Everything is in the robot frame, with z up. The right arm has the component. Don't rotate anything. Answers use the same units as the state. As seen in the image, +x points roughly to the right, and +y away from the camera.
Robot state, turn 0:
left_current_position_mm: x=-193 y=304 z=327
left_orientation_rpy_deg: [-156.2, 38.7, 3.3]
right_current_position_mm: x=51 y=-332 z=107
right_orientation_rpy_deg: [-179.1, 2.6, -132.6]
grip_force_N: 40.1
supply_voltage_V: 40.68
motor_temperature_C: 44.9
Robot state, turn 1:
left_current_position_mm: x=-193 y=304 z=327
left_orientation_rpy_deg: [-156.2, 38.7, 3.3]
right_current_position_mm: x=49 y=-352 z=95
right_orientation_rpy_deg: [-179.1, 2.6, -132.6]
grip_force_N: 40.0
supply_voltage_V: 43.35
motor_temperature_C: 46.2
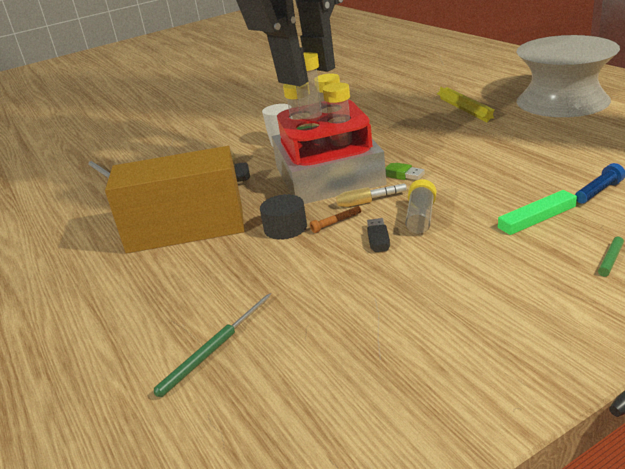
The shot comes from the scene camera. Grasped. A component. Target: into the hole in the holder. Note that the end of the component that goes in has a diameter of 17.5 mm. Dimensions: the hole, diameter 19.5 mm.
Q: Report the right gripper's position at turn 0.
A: x=51 y=-332 z=107

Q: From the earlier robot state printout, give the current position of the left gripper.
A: x=-193 y=304 z=327
